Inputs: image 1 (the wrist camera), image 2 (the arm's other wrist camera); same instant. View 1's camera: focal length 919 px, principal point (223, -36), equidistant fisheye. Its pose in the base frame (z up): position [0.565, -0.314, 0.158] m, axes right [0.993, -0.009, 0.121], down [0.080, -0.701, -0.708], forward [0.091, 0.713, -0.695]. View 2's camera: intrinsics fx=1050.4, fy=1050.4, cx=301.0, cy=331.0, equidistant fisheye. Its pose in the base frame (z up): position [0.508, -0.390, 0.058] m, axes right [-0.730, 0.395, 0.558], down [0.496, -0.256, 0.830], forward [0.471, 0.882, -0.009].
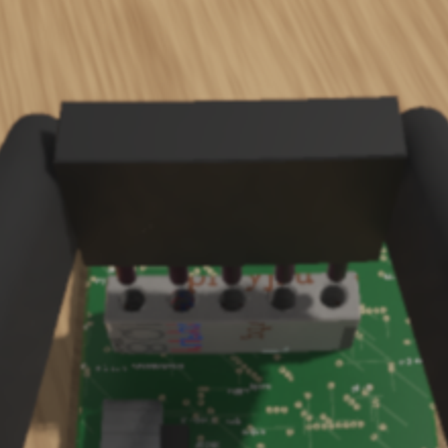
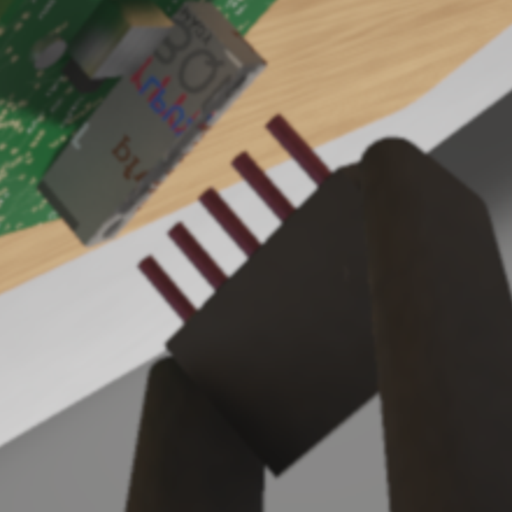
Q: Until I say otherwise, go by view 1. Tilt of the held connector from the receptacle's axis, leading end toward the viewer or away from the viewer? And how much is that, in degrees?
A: 0 degrees

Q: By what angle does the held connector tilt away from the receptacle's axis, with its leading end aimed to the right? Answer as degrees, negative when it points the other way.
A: 0

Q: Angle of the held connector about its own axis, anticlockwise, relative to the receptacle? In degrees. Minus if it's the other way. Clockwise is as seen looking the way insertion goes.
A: 0

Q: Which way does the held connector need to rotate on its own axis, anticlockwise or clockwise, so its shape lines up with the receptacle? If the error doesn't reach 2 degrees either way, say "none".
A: none

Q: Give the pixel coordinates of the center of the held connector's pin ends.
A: (231, 276)

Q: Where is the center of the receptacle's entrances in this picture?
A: (232, 298)

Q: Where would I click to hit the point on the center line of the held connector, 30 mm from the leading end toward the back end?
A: (230, 173)

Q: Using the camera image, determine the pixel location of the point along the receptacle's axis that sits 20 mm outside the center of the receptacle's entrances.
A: (231, 239)

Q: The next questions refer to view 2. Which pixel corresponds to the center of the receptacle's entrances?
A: (173, 159)

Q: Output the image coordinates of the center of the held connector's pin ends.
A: (205, 193)

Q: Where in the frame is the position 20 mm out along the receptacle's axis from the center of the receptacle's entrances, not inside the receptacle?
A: (258, 257)

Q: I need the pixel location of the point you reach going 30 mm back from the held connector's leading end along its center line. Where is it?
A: (335, 343)

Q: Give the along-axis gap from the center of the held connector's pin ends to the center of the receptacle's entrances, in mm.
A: 7.2 mm

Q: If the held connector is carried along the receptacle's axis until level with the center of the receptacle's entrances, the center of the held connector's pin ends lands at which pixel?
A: (175, 158)

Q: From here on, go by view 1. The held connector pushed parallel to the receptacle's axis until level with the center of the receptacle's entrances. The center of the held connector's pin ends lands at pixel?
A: (232, 296)
